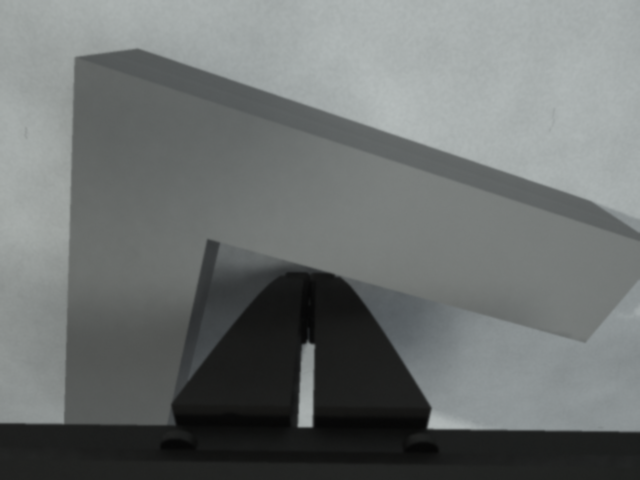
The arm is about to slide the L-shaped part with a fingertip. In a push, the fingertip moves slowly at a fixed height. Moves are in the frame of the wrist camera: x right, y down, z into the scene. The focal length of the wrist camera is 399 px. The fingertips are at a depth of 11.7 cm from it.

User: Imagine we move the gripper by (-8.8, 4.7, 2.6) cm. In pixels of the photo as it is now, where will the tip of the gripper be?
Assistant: (63, 407)

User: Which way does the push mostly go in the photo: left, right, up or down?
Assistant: left

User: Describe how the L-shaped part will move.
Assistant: It slides, and turns clockwise by about 20° (seen from above).

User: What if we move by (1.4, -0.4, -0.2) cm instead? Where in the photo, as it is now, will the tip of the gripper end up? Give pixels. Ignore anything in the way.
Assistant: (359, 272)

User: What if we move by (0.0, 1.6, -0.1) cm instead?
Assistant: (310, 337)
